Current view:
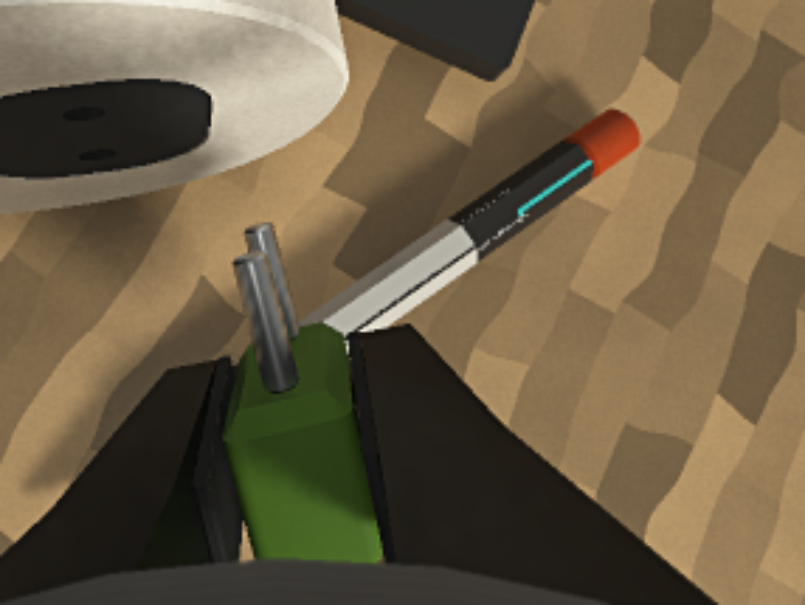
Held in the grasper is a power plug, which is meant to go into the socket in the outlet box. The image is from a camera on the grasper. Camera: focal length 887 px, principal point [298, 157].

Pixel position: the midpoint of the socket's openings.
[91, 136]
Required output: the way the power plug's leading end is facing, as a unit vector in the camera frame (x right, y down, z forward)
[-0.24, -0.97, -0.10]
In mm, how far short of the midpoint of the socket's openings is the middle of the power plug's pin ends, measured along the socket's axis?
17.8 mm
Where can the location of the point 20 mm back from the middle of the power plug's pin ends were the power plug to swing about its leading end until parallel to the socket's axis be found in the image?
[280, 397]
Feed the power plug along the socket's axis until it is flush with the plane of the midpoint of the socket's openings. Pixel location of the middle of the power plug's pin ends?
[231, 109]
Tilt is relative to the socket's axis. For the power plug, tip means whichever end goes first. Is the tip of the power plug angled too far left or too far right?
Too far left
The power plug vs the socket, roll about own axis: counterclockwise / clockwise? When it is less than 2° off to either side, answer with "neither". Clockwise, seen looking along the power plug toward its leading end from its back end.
counterclockwise
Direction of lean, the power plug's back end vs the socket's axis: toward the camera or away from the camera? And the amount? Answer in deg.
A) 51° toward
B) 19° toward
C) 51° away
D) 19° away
D
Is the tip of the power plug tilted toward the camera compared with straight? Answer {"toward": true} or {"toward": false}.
{"toward": true}
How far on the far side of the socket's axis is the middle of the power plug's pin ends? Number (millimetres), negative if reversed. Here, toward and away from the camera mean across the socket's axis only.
-3.3
